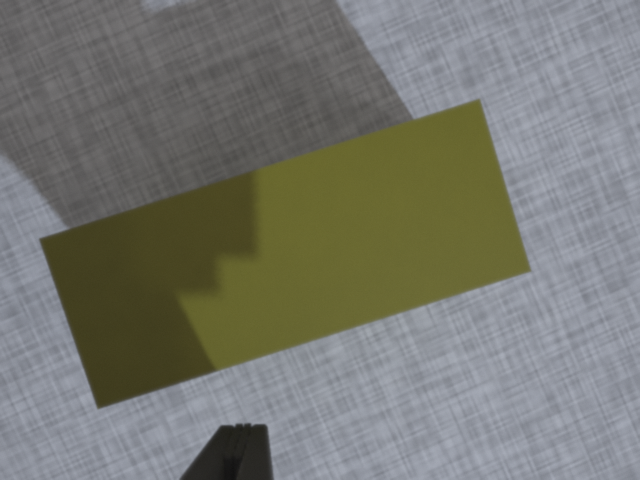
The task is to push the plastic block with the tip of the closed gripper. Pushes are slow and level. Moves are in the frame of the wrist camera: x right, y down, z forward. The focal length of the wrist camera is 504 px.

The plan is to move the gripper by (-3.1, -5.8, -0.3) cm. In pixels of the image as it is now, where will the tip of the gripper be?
(107, 199)

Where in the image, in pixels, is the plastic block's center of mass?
(292, 248)

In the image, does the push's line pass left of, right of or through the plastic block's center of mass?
Left of it

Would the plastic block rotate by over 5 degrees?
Yes
